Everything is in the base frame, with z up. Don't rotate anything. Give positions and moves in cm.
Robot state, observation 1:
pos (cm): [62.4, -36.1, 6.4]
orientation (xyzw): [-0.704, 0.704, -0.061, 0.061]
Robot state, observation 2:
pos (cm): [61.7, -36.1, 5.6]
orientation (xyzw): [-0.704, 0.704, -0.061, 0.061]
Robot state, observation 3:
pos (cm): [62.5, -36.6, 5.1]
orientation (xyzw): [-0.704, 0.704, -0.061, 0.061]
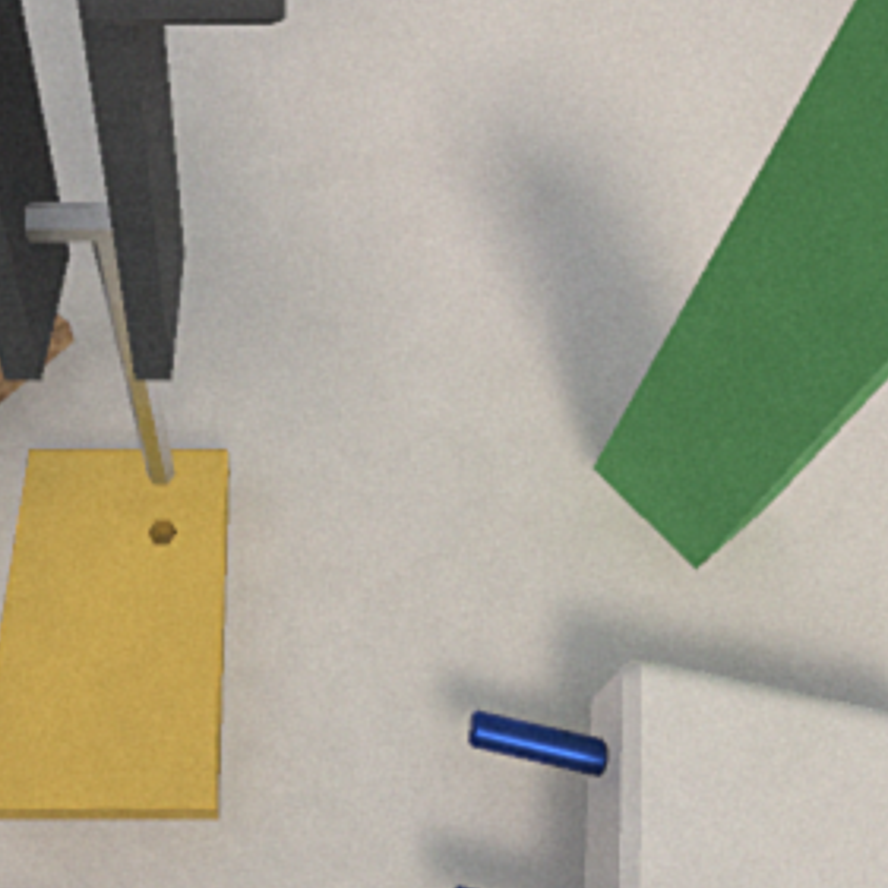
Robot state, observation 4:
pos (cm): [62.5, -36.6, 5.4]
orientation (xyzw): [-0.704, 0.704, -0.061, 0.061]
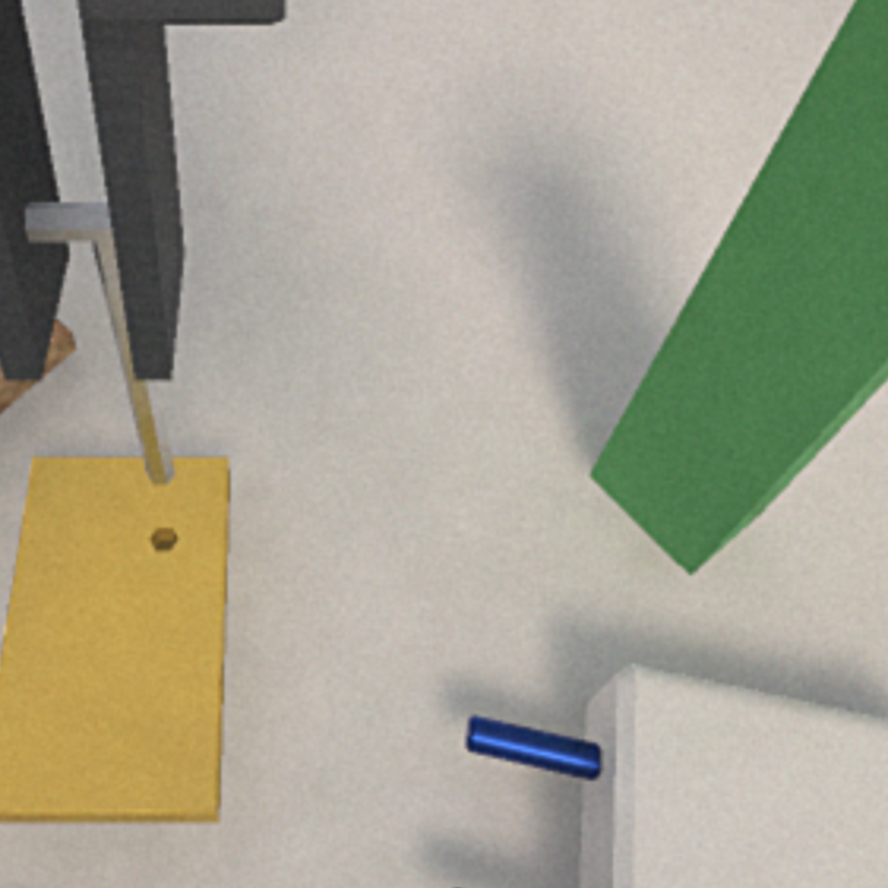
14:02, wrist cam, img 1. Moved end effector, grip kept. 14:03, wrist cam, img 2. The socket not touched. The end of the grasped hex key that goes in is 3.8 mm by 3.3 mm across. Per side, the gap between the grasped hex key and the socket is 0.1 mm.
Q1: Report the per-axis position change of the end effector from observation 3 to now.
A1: [0.0, 0.0, 0.3]
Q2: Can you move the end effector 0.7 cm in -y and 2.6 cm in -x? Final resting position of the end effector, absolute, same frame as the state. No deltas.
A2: [59.9, -37.3, 5.4]
